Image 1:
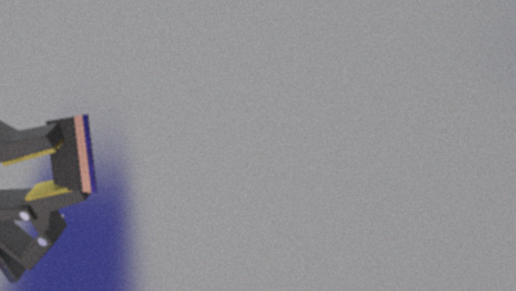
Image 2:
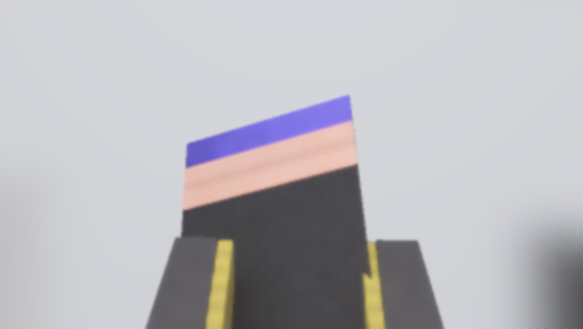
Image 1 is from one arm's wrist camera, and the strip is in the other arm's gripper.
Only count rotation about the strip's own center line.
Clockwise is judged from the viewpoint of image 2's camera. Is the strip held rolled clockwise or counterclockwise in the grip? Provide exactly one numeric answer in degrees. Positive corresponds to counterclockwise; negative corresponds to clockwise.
+28
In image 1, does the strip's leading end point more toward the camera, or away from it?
Toward
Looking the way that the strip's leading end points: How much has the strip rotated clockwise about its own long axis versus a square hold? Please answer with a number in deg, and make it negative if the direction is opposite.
-28
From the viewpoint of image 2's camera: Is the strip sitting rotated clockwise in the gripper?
No
